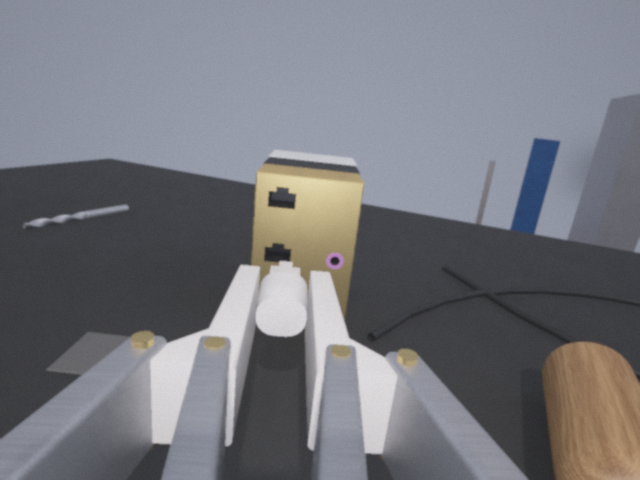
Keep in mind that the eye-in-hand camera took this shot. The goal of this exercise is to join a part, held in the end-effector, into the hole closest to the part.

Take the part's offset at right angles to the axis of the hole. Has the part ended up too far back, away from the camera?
No
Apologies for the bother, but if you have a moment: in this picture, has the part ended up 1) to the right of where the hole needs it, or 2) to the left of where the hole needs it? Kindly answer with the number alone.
1
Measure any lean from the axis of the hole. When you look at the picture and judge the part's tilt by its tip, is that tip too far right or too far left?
The tip is too far left.
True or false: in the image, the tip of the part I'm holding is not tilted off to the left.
False
